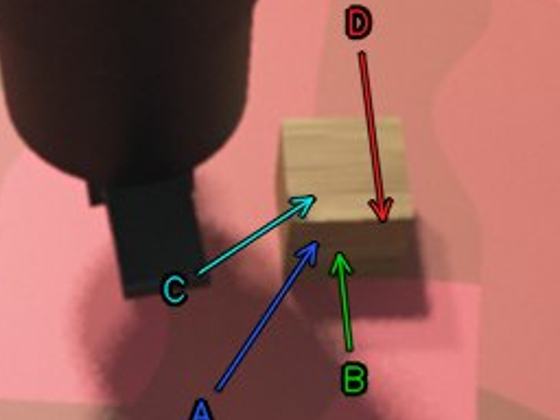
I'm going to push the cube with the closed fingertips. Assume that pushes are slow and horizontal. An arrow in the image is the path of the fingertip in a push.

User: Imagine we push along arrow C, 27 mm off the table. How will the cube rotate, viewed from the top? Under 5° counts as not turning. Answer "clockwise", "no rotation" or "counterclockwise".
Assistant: counterclockwise
